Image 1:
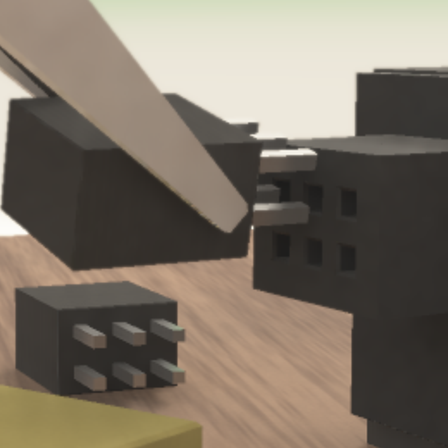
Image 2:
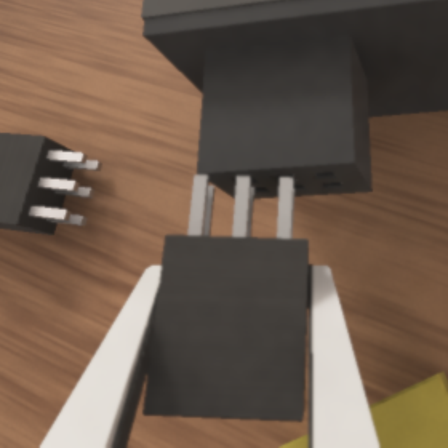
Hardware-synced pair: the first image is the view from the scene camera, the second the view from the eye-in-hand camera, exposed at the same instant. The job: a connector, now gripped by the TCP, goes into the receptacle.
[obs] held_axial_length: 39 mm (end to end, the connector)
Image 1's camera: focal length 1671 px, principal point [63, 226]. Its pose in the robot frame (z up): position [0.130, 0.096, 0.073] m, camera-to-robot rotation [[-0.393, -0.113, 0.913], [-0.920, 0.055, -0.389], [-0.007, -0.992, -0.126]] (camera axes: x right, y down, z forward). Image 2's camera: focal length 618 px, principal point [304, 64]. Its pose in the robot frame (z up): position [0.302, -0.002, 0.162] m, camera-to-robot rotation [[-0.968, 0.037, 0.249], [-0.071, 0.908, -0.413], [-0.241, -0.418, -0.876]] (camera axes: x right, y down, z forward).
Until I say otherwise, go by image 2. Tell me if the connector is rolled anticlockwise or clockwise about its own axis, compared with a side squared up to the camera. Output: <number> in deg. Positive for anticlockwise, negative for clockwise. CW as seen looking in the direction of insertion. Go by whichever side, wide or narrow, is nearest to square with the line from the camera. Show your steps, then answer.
Across its tip, its midline runs from [199, 182] to [293, 184]
Square to the camera, that would run from [198, 180] to [293, 186]
So it's rolled about 7° anticlockwise
Answer: 7

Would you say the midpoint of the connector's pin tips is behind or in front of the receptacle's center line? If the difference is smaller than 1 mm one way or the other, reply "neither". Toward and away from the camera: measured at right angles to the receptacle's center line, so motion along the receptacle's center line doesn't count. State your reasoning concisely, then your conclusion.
Image 2: tip at [246, 183], receptacle at [289, 183]
Image 1: tip at [278, 169], receptacle at [312, 226]
Let g be the gap along the axis, d the offset away from image 2's camera, and s the offset to the right in image 2
s ≈ -8.5 mm
In image 2 it looks 0.1 mm out along the axis: 0.97 g + 0.25 d + 0.01 s = 0.1
In image 1 it looks -8.8 mm across the axis (down is positive): 0.9 d + 0.44 s = -8.8
Solving: g = 1.6 mm, d = -5.6 mm
Answer: In front

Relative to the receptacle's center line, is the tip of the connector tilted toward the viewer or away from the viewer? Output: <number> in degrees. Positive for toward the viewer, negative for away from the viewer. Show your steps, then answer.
If it were straight, the connector would be seen about 75° from end-on
It's seen about 76° from end-on
Its rear end leans 76 - 75 = 1° away from the viewer, so its tip points toward the viewer
Answer: 1

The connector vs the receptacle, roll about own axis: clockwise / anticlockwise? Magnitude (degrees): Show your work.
Across its tip, its midline runs from [199, 182] to [293, 184]
Matched to the receptacle, that would run from [202, 184] to [292, 182]
So it's rolled about 13° clockwise
Answer: 13° clockwise

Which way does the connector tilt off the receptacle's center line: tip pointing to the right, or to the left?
Right
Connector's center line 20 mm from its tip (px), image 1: [159, 175]
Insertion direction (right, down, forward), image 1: [0.89, -0.06, 0.46]
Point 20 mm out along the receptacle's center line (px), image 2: [288, 287]
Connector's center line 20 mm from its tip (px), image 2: [238, 293]
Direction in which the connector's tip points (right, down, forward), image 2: [0.03, -0.91, 0.42]
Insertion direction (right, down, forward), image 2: [0.00, -0.90, 0.43]
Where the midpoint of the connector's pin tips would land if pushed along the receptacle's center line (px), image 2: [246, 175]
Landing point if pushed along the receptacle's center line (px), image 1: [287, 168]

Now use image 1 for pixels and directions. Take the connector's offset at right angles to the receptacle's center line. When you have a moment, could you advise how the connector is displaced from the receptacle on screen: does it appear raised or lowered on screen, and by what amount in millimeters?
Raised, 8.7 mm
